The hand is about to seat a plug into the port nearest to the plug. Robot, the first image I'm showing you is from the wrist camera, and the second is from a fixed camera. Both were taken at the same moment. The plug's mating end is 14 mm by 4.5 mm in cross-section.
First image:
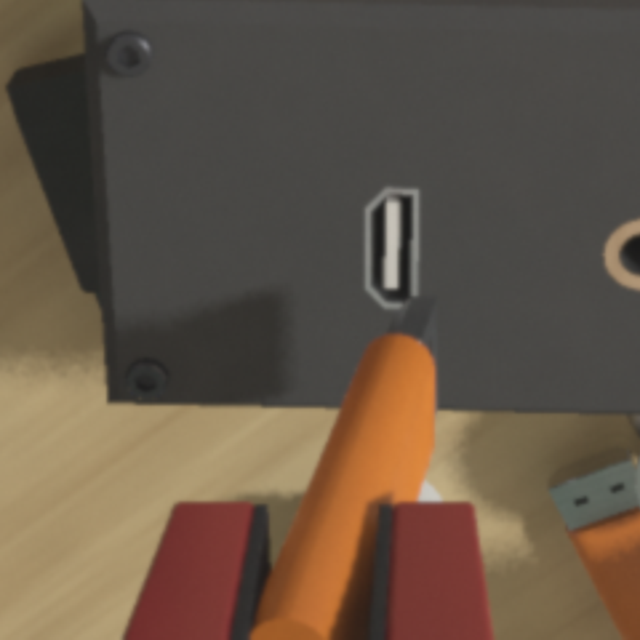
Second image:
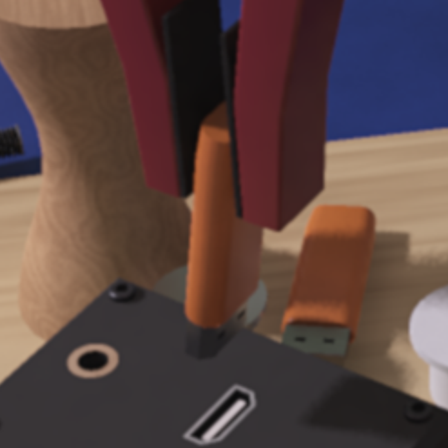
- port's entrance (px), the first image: (391, 249)
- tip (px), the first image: (417, 351)
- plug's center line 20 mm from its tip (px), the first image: (376, 463)
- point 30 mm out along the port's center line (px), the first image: (378, 404)
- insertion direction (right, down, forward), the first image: [0.00, -0.36, 0.93]
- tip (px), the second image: (219, 336)
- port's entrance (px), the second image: (223, 416)
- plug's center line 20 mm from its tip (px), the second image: (226, 252)
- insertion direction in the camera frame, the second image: [0.06, 0.80, 0.60]
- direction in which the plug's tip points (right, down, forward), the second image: [-0.07, 0.73, 0.68]
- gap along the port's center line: 13 mm
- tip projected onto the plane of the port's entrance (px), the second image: (224, 393)
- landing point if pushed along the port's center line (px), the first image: (420, 287)
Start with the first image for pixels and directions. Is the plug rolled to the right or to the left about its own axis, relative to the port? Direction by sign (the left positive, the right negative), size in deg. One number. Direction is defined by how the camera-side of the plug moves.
1.4
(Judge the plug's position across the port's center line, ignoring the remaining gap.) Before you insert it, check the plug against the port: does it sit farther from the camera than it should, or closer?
Farther
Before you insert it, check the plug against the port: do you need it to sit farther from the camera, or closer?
Closer
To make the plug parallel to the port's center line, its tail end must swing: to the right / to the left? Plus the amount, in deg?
9.9° right
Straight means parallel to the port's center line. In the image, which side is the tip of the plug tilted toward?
Right
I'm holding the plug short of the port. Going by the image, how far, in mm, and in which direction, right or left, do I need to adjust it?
4 mm, left
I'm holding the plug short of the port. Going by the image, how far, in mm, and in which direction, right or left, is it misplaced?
4 mm, right
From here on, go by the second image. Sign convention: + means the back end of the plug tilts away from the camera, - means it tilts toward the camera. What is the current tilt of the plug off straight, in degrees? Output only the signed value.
-6.7
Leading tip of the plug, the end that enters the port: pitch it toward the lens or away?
Toward the lens
